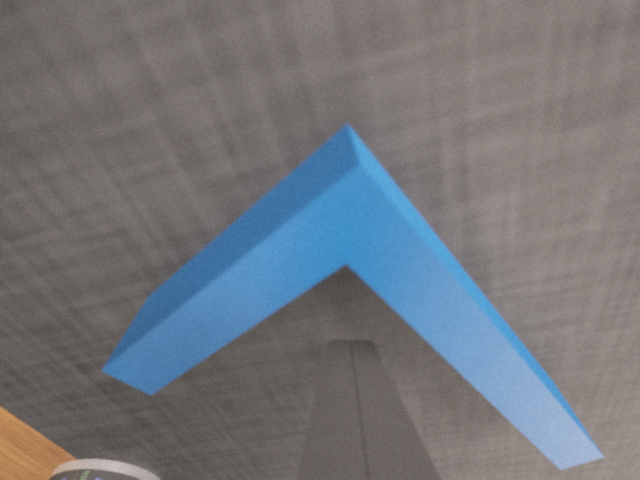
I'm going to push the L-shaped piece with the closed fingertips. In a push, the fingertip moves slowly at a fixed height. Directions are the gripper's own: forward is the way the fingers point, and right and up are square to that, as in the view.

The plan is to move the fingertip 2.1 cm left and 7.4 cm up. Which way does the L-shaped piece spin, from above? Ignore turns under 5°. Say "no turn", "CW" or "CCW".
CW
